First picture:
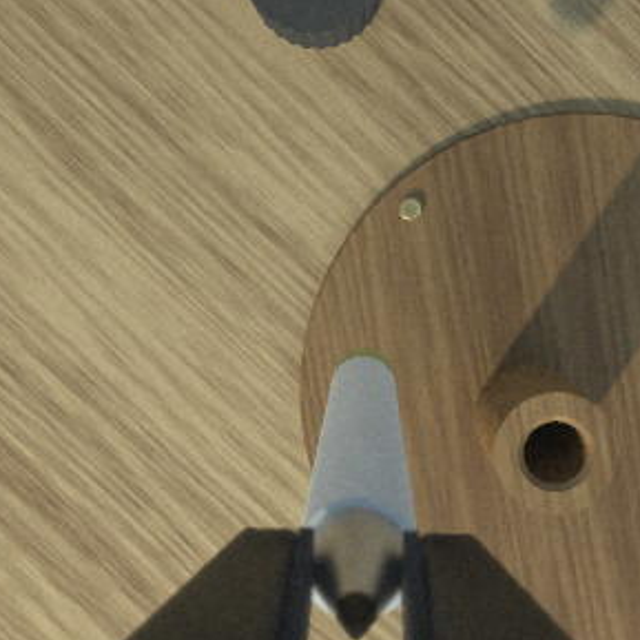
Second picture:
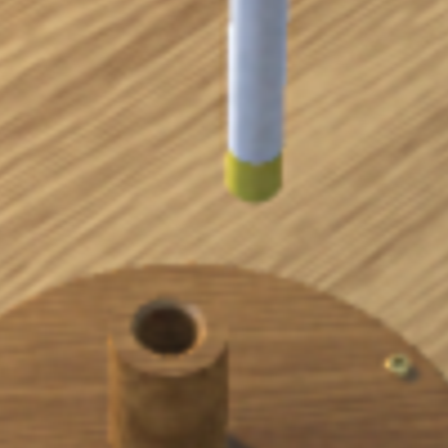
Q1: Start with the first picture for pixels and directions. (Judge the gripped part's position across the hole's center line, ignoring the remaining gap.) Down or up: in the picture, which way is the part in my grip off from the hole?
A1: up
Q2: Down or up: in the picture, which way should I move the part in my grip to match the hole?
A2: down
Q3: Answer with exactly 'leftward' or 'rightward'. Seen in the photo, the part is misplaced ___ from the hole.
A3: leftward
